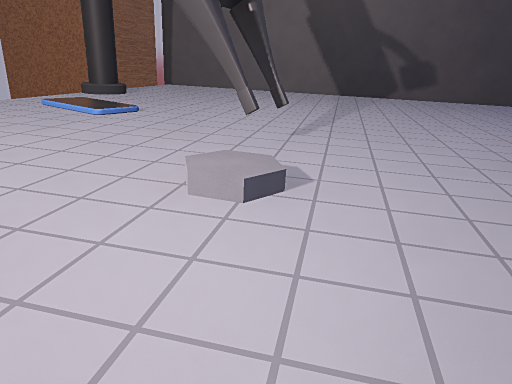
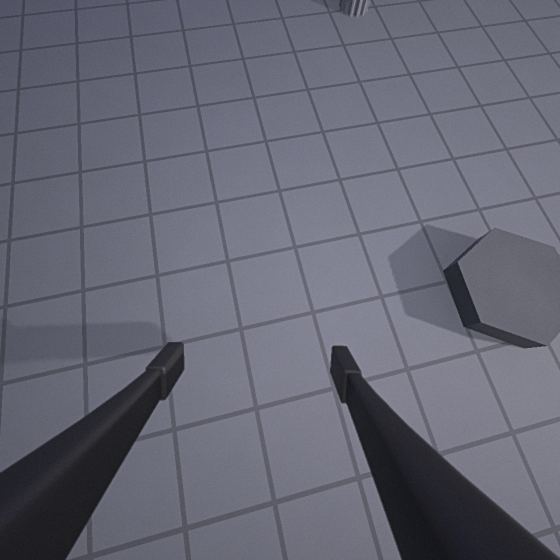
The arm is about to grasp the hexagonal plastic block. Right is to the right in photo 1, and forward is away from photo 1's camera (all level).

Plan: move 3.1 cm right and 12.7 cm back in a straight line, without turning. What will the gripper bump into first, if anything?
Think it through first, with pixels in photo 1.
Path of the gripper's tip: [269, 108] to [321, 133]
Height above the table: 3.3 cm to 3.3 cm
Nothing is in the way.
Answer: Nothing
